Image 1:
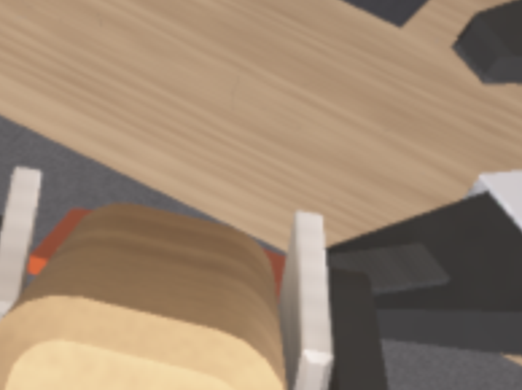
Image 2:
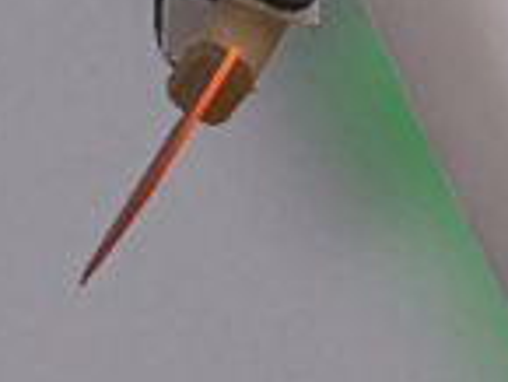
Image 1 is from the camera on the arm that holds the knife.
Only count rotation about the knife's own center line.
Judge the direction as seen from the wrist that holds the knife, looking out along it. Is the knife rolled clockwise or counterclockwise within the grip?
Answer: clockwise

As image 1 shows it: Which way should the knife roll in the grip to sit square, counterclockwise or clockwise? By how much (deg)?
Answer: counterclockwise, 4 deg

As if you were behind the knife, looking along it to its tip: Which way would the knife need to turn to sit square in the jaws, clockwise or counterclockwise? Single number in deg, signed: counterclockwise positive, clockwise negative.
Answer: 4

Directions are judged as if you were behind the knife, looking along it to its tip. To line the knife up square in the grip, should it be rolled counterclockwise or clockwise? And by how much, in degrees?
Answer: counterclockwise, 4 deg
